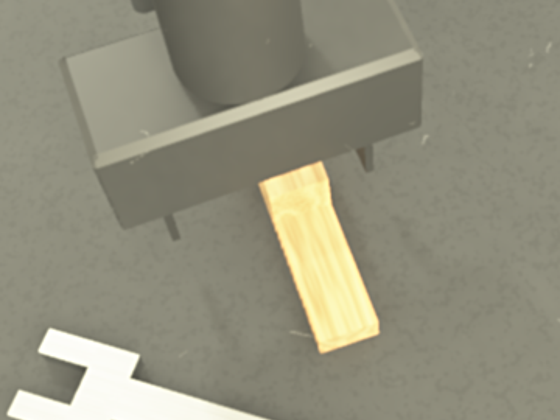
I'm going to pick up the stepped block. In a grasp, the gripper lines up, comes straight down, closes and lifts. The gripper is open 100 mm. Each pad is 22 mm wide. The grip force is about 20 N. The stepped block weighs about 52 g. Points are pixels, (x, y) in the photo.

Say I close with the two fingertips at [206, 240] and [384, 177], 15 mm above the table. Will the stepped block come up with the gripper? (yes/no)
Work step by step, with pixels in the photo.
Way in: clear.
The fingers overlap it by 24 mm from their tips.
Width at the pads: 30 mm
Once gripped, the pads press on it head-on.
Weight: about 52 g
Center of mass: [301, 208], 2 mm horizontally from the middle of where it's gripped
The pads can hold that.
Answer: yes
